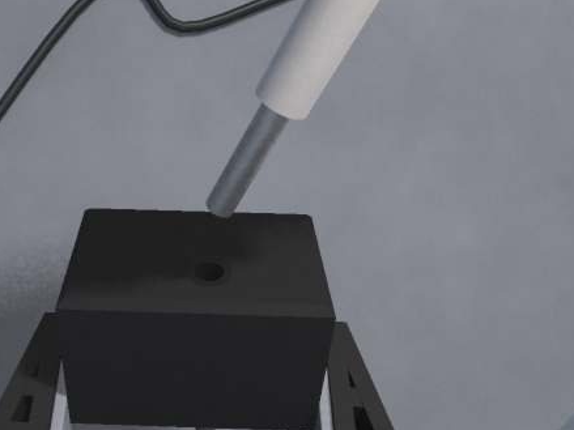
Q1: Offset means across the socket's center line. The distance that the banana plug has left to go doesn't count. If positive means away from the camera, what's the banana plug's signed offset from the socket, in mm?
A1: -2.3 mm
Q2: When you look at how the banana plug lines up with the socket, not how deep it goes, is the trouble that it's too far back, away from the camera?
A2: No
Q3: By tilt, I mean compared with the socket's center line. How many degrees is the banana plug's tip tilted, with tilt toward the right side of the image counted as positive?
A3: -23°
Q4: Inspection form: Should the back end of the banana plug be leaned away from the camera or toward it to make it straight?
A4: The back end should be leaned 3° away from the camera.
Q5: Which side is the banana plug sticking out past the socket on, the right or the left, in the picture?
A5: right
